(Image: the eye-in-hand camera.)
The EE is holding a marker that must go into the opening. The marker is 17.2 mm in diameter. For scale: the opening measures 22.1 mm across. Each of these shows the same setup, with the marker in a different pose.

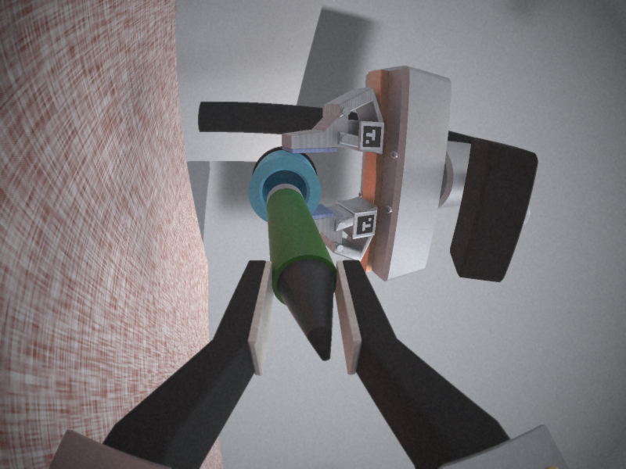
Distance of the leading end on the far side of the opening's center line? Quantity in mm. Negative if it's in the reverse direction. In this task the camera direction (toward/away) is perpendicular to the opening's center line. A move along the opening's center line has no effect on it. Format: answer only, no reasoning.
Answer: 2.3
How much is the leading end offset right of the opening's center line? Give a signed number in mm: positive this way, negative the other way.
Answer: 0.1
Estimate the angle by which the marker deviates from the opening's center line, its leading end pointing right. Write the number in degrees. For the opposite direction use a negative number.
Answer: -4.4
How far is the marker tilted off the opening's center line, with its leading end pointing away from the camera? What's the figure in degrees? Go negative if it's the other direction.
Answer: -0.9
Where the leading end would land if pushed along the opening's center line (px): (284, 197)

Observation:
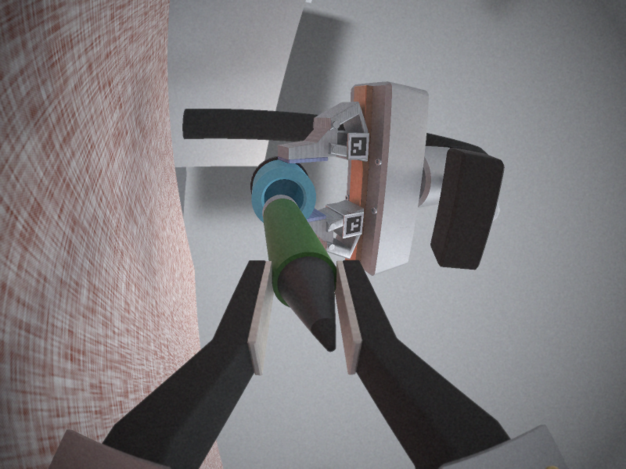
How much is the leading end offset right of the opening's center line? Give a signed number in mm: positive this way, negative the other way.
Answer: -3.5
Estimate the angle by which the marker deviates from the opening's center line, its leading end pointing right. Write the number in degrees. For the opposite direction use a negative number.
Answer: -2.1
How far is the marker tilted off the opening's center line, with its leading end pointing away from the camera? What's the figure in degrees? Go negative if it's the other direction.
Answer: 3.4
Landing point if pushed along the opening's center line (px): (277, 199)

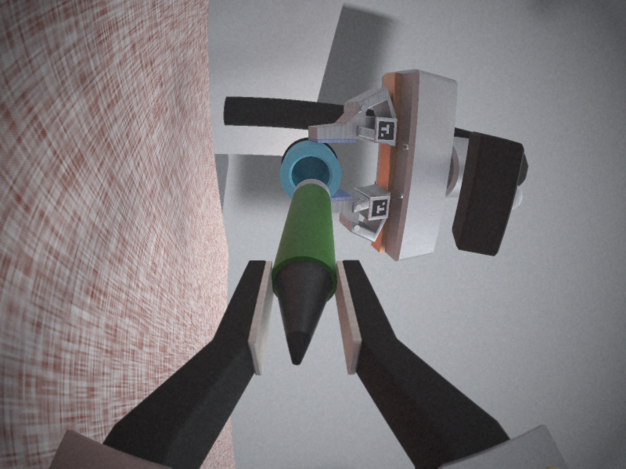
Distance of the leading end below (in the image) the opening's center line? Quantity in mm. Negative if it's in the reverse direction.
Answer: 2.5
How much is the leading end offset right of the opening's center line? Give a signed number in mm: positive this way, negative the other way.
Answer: -0.2
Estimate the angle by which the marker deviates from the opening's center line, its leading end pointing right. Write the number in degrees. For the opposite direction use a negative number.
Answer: 3.4
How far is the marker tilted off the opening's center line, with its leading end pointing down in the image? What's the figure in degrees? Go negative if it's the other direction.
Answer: -2.3
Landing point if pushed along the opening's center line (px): (310, 179)

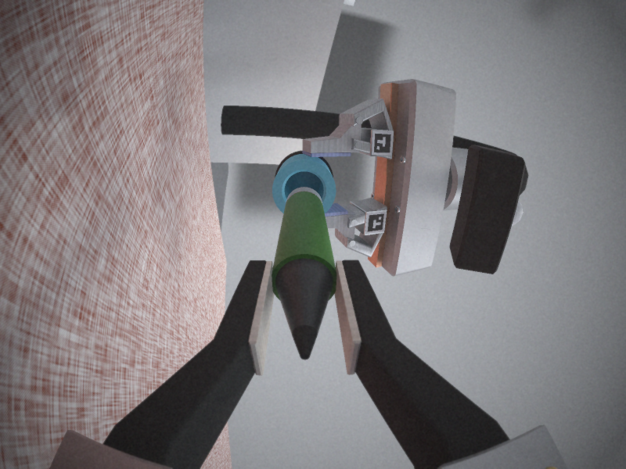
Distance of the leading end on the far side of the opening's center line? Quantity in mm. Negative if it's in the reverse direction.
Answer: 0.0
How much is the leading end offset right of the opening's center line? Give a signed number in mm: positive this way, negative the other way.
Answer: 0.0
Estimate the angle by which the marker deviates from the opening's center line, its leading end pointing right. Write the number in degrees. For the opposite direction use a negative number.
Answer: 0.0
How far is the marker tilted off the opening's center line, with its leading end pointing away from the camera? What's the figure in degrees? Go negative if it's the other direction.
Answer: 0.0
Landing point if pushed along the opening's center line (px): (304, 191)

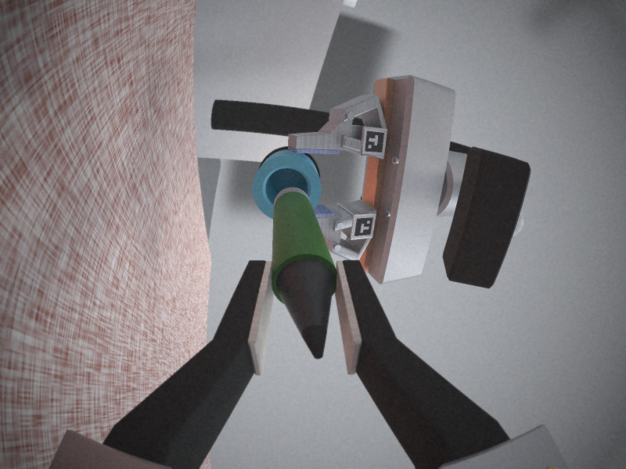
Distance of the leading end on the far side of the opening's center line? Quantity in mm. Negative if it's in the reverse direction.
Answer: 3.6
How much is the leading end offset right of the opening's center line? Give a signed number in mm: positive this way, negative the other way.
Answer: 3.4
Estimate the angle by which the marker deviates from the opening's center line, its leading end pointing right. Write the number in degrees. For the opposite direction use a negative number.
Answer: -4.1
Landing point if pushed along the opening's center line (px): (292, 197)
